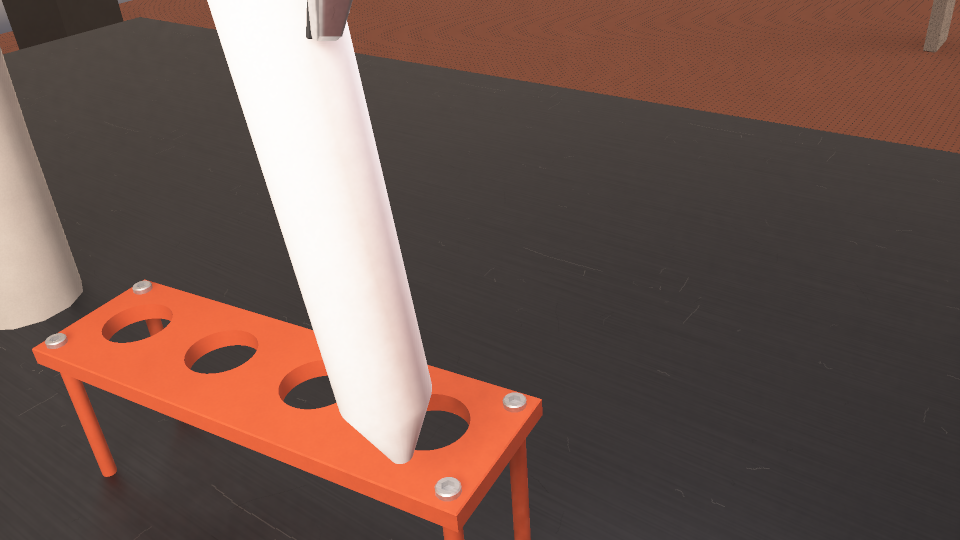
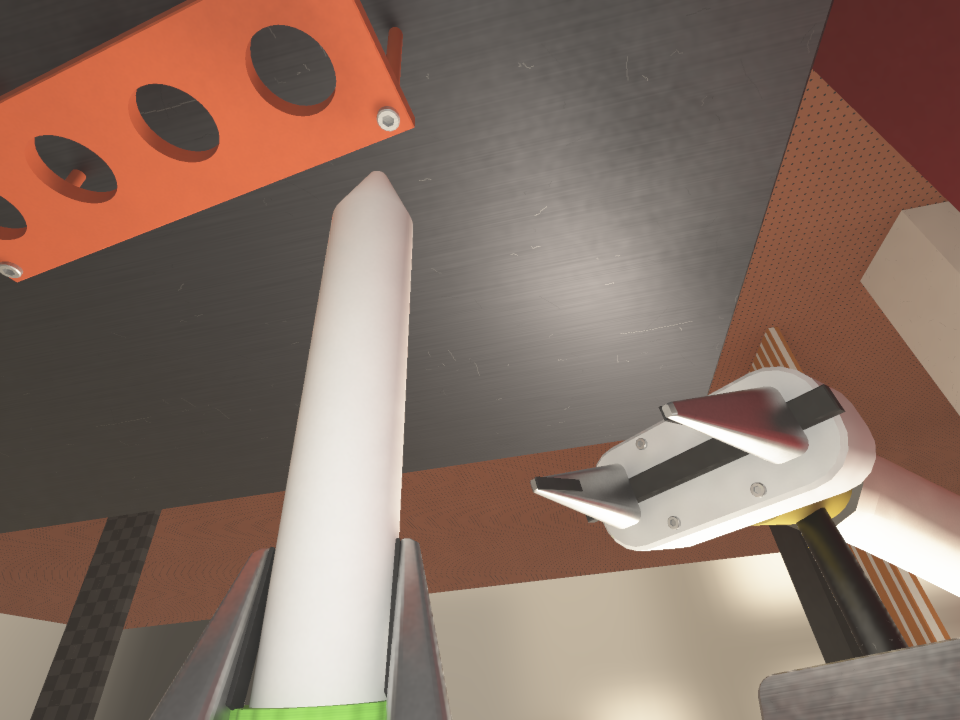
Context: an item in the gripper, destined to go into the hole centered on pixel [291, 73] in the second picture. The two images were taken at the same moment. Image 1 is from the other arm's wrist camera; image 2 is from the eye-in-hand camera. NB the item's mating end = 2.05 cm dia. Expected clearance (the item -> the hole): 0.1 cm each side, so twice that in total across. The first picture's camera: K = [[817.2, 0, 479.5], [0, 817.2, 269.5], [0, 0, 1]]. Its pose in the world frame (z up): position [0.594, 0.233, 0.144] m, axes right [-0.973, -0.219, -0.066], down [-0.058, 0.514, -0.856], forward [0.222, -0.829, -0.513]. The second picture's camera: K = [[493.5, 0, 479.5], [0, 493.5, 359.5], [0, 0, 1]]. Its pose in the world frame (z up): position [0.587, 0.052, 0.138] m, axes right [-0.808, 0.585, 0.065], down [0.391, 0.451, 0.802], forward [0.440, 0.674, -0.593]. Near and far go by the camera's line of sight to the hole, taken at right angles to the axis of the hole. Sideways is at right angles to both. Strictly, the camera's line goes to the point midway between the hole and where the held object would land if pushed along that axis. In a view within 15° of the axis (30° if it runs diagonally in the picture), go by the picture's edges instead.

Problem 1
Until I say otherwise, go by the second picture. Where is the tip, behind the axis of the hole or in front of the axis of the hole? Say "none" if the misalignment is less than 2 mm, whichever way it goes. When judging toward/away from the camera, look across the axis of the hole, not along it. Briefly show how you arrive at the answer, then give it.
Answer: The second picture: tip at (378, 178), hole at (291, 73)
The first picture: tip at (402, 455), hole at (428, 421)
Let g be the gap along the axis, d the offset away from the second picture's camera, and s the offset to the right in the second picture
s ≈ 26.6 mm
In the second picture it looks 12.9 mm out along the axis: 0.46 g + 0.87 d - 0.17 s = 12.9
In the first picture it looks -6.8 mm out along the axis: 0.76 g - 0.11 d - 0.64 s = -6.8
Solving: g = 15.2 mm, d = 12.0 mm
So: Behind

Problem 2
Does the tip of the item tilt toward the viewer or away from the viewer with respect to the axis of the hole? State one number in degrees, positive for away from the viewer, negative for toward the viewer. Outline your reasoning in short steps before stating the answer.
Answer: Tip at (378, 178)
50 mm back along its center line: (362, 324)
If it were straight, that would be at (365, 312)
The difference has a component of 12.9 px away from the viewer
At about 3.01 px/mm, that's 12.9 / 3.01 = 4.3 mm
Its rear end leans asin(4.3 / 50) = 5° that way, so its tip points toward the viewer
So: -5

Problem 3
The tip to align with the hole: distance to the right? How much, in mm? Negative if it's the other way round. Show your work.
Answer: Tip at (378, 178), hole at (291, 73)
Gap along the axis ≈ 15.5 mm
Pushed straight in, it lands at (381, 148)
Its miss has a component of 103.1 px to the right
Scale that way ≈ 3.88 px/mm
Offset = 103.1 / 3.88 = 26.6 mm
So: -26.6

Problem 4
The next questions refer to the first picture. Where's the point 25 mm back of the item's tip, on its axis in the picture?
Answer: (378, 371)

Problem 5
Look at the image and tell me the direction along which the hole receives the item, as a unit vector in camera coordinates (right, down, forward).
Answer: [0.07, 0.86, 0.51]

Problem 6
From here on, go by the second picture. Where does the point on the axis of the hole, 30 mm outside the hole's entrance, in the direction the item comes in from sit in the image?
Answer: (270, 135)

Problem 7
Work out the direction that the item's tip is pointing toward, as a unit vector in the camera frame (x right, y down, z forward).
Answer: [-0.04, -0.85, 0.53]

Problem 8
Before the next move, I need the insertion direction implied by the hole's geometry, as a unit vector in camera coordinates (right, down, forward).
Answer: [-0.07, -0.80, 0.59]

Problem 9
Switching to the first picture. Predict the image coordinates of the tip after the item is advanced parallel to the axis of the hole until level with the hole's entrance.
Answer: (409, 503)
